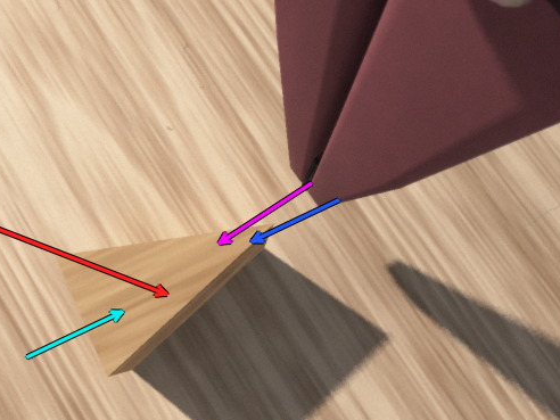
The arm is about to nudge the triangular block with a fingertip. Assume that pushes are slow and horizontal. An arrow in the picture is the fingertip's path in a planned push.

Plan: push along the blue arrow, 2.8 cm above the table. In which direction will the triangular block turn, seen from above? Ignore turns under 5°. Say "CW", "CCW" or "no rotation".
no rotation
